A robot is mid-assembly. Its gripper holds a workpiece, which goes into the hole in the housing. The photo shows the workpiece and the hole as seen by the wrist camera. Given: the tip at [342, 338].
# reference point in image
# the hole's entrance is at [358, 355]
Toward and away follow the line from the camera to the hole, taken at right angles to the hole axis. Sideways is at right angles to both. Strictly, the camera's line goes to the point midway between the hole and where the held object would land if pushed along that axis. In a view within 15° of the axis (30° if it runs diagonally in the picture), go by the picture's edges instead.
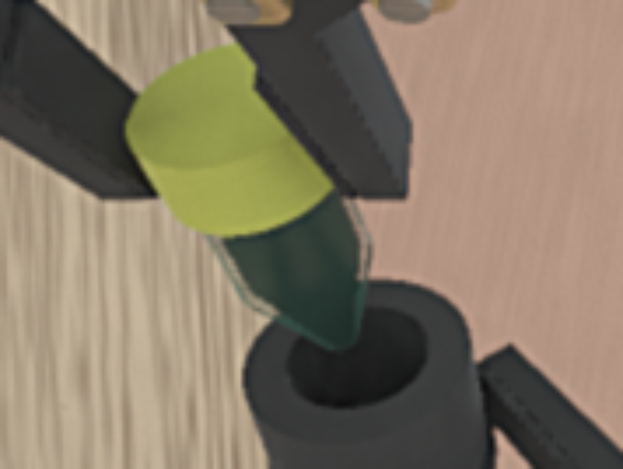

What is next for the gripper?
Swing the workpiece's tail end 7.1° right and 4.6° away from the camera, pivoting on its tip. Shift the workpiece 1.8 mm right and 4.3 mm toward the camera. Then slide it straight in.
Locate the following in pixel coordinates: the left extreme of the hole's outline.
[286, 375]
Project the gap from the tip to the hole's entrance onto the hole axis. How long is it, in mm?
0.5 mm
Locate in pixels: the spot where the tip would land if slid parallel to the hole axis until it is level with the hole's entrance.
[342, 340]
